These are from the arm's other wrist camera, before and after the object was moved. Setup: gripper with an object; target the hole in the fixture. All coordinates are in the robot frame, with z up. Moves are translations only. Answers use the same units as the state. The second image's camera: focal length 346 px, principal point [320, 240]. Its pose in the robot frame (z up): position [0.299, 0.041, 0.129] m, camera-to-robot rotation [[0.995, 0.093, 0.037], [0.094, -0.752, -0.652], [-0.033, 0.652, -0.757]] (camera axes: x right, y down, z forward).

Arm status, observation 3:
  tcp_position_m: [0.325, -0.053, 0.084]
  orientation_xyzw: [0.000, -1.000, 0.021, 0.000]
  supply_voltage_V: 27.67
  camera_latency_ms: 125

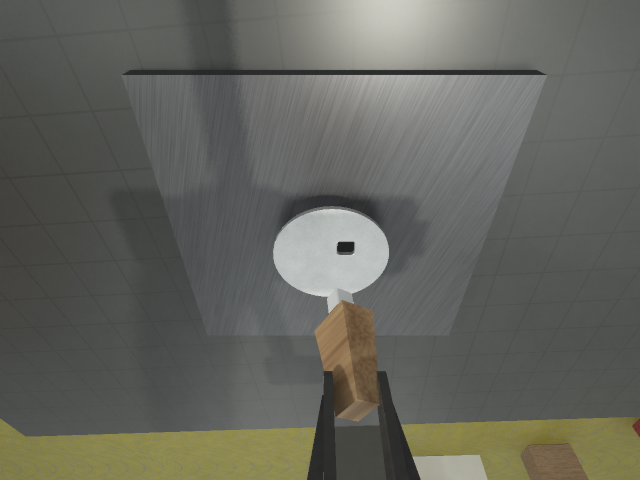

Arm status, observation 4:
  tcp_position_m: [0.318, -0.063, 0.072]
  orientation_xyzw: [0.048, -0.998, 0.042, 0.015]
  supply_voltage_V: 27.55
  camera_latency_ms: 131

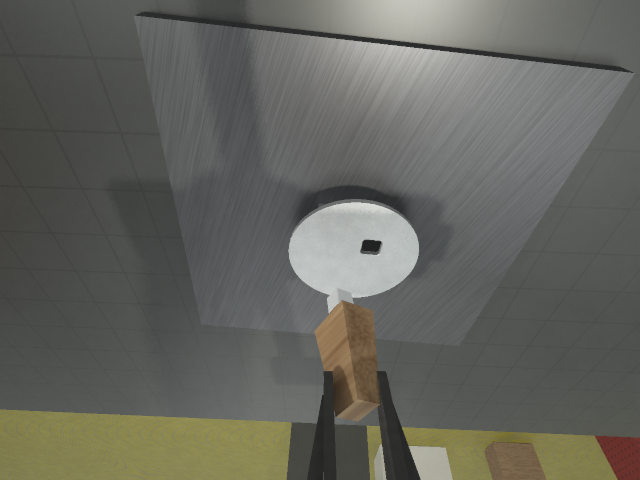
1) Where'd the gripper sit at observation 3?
[0.325, -0.053, 0.084]
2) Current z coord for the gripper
0.072
